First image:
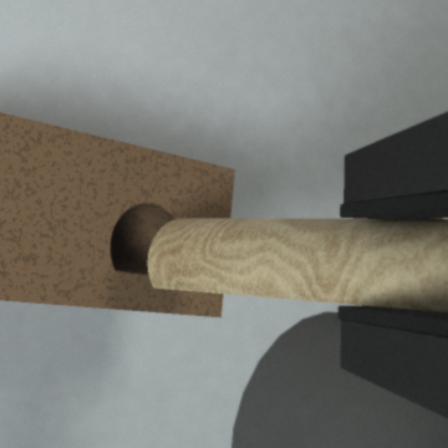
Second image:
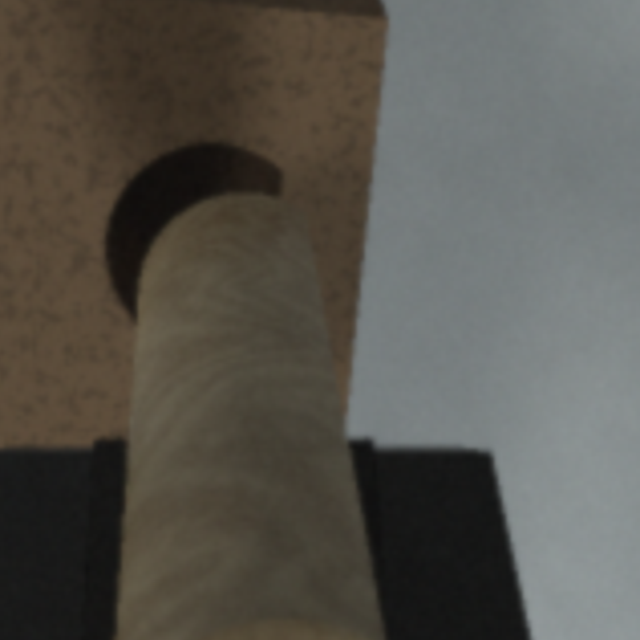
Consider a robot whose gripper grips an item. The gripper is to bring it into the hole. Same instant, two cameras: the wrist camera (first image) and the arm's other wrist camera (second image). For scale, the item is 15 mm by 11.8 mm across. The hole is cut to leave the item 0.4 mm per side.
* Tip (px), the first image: [182, 262]
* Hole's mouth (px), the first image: [149, 247]
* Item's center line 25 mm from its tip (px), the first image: [288, 267]
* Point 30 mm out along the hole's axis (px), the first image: [264, 250]
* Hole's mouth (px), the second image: [211, 248]
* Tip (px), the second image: [244, 296]
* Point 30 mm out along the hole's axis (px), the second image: [210, 360]
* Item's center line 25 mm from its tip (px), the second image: [252, 392]
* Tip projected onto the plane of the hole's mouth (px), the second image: [242, 259]
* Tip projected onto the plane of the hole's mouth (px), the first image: [144, 261]

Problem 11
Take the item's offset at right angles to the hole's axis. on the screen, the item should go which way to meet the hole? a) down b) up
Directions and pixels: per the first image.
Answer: b

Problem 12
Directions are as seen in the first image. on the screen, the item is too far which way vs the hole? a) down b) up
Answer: a

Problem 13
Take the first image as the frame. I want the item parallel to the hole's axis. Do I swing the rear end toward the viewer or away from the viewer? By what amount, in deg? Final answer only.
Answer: 1 deg toward

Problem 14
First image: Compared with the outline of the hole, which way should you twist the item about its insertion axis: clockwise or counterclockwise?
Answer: Twist it clockwise.

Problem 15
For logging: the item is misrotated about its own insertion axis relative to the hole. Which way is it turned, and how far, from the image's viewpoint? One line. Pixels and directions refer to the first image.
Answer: counterclockwise 5 degrees
